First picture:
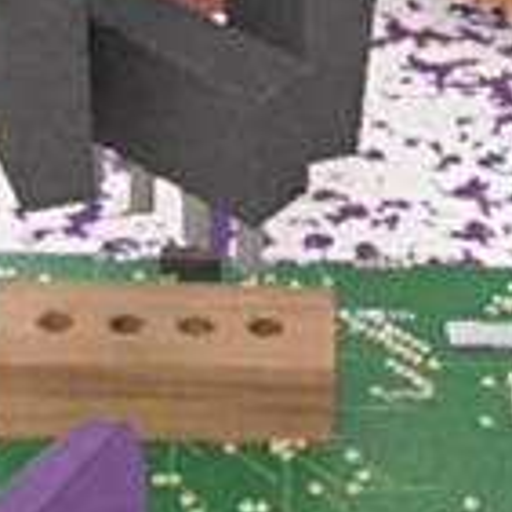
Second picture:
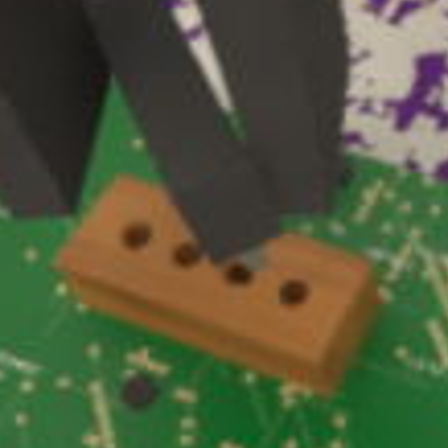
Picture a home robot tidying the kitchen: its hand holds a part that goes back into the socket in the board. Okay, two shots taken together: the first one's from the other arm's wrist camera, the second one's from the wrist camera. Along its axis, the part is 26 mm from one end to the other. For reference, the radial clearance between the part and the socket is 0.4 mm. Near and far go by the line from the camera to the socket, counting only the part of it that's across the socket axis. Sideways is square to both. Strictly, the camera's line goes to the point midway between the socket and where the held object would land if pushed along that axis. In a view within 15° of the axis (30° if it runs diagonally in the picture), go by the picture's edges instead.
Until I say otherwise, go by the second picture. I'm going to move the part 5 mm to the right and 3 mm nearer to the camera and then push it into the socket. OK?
No. That move goes the wrong way. Swing the part's rear end 4.2° to the right and 3.5° further from the camera, pivoting on its leading end. Roll it 39.0° anticlockwise, as seen from its rear end. Move the part 5 mm to the left and 3 mm nearer to the camera. Then slide it straight in.
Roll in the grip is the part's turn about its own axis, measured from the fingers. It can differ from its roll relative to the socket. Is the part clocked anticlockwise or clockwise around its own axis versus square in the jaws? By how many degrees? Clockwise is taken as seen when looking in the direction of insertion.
anticlockwise, 28.9°
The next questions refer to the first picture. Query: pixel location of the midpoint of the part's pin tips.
(169, 222)
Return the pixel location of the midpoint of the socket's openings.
(161, 321)
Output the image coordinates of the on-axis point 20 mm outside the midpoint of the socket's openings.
(158, 172)
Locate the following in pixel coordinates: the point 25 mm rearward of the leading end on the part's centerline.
(163, 32)
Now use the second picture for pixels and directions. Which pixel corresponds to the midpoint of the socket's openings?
(213, 262)
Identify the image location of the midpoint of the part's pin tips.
(222, 188)
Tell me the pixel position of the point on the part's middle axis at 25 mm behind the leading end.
(160, 75)
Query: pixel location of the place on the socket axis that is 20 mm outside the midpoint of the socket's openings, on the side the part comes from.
(174, 174)
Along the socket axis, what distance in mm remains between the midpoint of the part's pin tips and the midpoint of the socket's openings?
10 mm
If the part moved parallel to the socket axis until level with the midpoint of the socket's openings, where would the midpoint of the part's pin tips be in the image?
(239, 230)
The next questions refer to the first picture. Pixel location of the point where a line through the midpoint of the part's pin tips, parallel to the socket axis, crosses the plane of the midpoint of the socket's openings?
(170, 293)
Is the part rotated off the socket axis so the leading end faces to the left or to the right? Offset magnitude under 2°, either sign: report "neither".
neither
